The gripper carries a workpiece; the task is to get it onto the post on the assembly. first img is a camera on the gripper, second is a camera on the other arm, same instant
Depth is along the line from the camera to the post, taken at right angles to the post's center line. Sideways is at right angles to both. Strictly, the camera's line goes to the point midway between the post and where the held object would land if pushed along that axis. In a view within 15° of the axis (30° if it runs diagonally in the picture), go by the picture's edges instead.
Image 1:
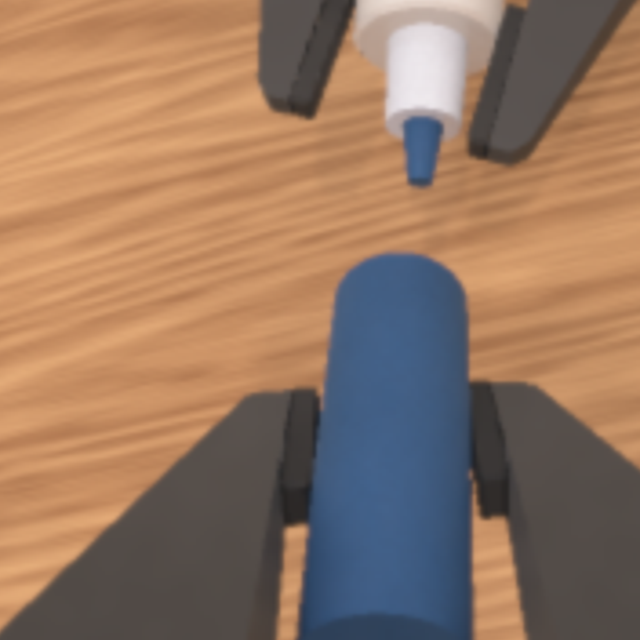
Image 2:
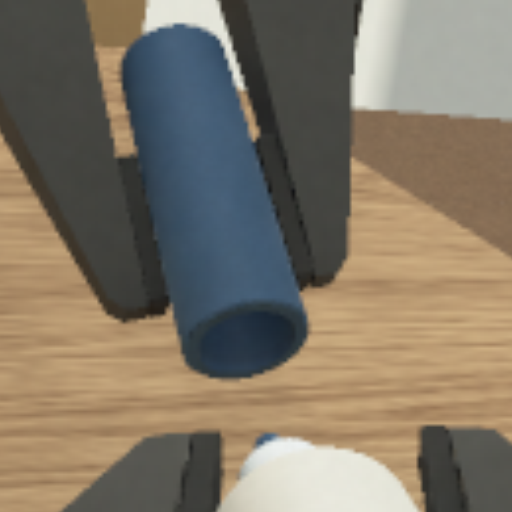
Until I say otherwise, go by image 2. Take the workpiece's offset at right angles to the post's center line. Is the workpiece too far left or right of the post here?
right

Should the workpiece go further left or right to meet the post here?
left

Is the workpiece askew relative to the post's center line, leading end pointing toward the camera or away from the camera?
Away

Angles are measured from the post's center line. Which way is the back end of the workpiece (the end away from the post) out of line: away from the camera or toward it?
Toward it

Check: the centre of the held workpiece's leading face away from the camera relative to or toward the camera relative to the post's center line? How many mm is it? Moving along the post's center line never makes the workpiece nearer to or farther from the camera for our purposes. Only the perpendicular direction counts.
4 mm toward

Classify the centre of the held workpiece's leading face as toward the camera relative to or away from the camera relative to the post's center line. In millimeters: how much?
4 mm toward
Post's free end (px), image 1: x=419, y=182
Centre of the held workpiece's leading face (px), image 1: x=400, y=304
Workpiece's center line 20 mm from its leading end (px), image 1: x=393, y=452
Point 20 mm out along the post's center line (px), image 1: x=409, y=366
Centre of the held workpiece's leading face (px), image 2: x=246, y=343
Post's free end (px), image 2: x=268, y=446
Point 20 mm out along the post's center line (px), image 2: x=231, y=363
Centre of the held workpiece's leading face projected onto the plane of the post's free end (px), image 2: x=277, y=404
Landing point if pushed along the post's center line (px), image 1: x=409, y=165
